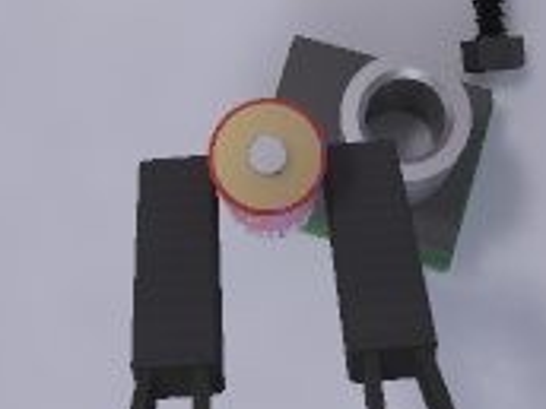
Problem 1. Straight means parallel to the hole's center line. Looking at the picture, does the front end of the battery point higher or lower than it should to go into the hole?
higher
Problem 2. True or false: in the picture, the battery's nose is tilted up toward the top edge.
True
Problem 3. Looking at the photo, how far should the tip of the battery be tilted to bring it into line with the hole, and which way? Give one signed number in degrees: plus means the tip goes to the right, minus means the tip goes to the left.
3°
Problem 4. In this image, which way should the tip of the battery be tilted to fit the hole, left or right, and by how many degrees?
Right, 3 degrees
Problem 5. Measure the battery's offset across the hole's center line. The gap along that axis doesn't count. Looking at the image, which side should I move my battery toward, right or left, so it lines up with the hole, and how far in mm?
Right, 24.0 mm
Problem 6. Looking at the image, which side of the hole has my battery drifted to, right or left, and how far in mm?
Left, 24.0 mm
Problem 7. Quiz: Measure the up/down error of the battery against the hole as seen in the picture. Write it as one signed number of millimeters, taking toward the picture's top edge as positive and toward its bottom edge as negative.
-17.3 mm
